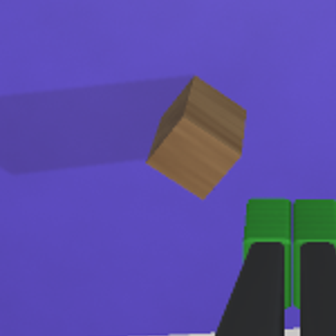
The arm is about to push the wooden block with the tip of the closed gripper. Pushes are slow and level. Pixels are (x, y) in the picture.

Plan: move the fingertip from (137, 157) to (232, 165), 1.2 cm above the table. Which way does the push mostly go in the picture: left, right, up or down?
right

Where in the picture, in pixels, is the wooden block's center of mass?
(198, 135)

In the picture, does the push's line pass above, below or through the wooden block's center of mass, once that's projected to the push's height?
Below it

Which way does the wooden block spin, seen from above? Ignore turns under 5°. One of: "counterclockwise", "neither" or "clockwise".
counterclockwise
